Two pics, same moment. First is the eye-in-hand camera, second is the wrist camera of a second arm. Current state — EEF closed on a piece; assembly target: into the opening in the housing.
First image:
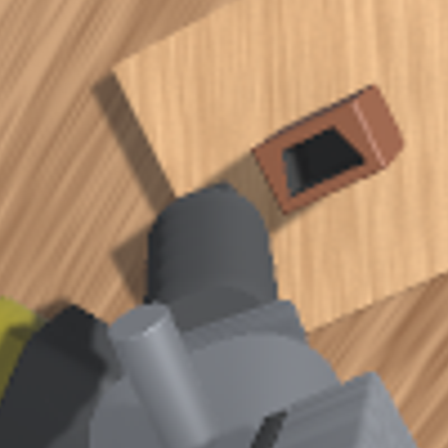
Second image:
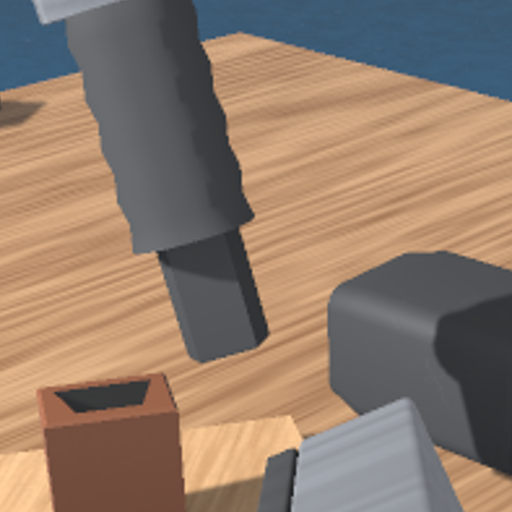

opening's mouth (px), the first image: (317, 159)
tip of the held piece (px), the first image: (208, 204)
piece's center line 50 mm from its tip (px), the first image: (218, 415)
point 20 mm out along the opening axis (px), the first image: (281, 193)
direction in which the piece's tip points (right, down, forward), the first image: [-0.23, -0.50, 0.84]
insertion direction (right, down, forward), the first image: [0.06, -0.36, 0.93]
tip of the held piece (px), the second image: (229, 351)
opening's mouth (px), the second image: (105, 397)
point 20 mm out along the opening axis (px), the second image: (87, 224)
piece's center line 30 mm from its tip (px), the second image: (147, 77)
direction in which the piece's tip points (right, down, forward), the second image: [0.26, 0.91, 0.32]
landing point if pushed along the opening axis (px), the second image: (231, 385)
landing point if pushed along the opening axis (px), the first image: (217, 197)
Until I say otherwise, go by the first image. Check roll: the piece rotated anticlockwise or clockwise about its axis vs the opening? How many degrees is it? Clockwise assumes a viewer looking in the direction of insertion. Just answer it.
clockwise, 10 deg
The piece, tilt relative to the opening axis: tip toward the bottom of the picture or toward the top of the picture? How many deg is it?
up, 9 deg
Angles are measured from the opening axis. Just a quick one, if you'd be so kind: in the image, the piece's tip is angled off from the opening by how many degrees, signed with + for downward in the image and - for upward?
-9°
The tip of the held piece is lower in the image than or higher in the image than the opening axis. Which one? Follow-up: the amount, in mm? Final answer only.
lower, 4.7 mm
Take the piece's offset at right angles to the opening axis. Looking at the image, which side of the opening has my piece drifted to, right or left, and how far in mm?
Left, 13.2 mm
